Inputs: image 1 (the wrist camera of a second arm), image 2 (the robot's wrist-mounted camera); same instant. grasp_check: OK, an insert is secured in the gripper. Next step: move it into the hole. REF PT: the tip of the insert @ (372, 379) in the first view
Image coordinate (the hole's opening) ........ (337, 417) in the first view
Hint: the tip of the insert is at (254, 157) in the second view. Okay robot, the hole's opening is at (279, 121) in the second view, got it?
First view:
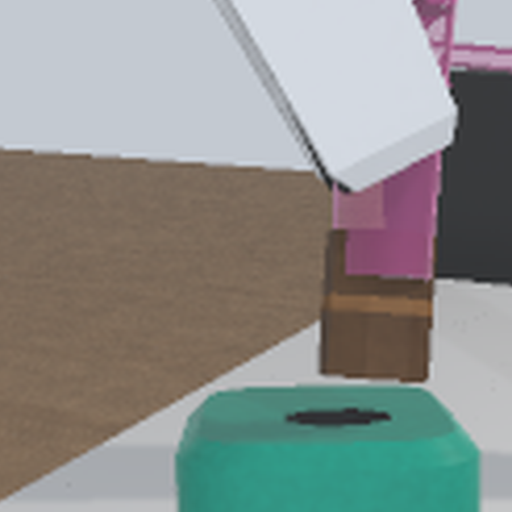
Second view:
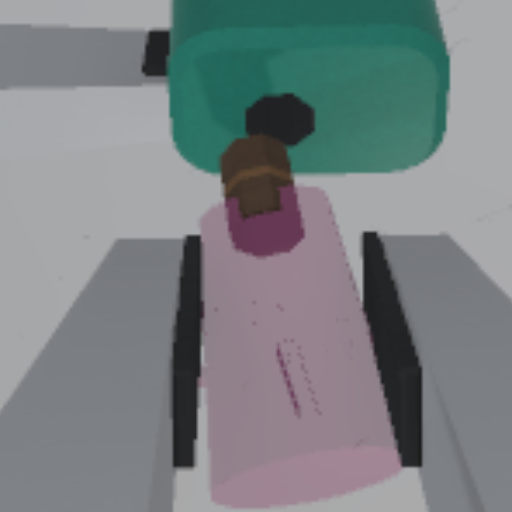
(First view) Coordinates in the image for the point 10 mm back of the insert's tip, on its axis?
(381, 230)
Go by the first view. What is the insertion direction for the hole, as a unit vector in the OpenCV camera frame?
[0.03, 1.00, 0.07]
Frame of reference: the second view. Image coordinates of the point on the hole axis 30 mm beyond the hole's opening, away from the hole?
(293, 360)
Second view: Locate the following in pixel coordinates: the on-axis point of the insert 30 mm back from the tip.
(300, 426)
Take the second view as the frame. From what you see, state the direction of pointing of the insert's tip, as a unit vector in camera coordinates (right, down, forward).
[-0.09, -0.61, 0.79]
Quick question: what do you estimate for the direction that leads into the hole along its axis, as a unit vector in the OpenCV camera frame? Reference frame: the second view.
[0.03, -0.54, 0.84]
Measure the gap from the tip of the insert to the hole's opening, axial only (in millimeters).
3.0 mm
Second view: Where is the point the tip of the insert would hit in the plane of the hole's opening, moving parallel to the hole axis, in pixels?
(253, 138)
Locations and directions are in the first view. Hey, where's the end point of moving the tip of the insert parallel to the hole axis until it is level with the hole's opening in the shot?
(373, 422)
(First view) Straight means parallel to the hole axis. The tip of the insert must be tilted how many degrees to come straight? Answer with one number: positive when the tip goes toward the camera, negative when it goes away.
-7°
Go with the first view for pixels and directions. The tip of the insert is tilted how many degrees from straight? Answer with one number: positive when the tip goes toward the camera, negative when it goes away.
+7°
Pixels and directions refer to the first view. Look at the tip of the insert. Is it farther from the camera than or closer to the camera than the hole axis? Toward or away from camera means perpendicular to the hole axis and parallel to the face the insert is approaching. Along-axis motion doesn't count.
Closer
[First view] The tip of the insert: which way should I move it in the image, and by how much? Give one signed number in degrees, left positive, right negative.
-5°
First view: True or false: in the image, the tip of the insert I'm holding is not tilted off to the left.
False
